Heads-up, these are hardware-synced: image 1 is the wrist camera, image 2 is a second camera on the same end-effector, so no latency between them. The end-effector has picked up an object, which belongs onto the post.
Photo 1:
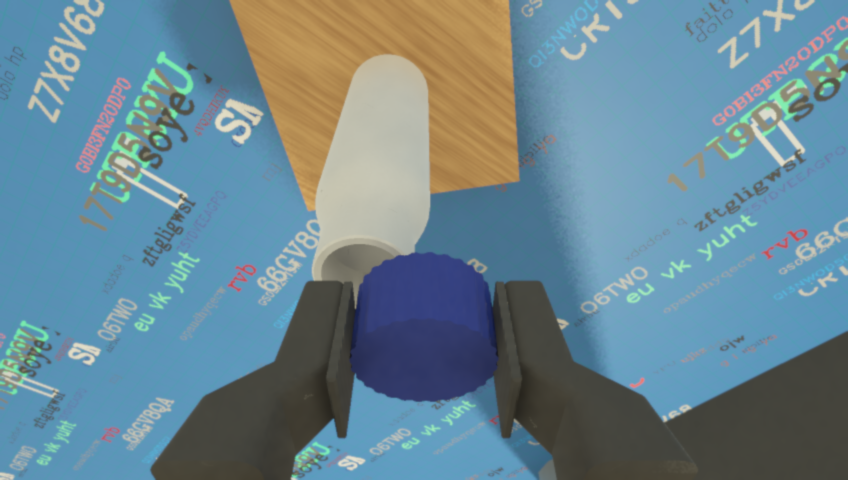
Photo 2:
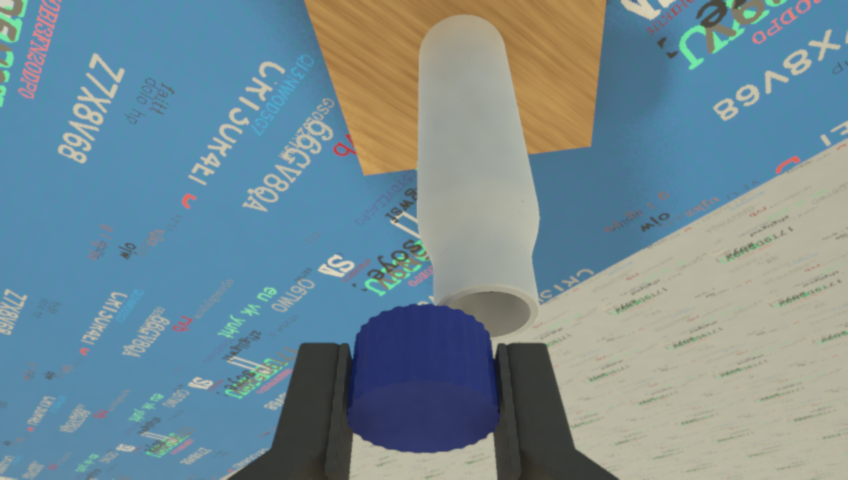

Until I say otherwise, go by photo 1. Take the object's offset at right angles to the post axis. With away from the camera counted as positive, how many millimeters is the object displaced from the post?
-1.6 mm

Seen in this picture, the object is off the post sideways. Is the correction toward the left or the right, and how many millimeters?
Toward the left, 15.4 mm

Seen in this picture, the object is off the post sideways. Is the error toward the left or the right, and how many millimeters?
Toward the right, 15.4 mm

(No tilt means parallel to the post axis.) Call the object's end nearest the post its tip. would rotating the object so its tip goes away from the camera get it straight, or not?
yes

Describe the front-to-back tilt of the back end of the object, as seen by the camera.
Leaning away from the camera

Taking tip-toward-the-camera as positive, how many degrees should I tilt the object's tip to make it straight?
-5 degrees
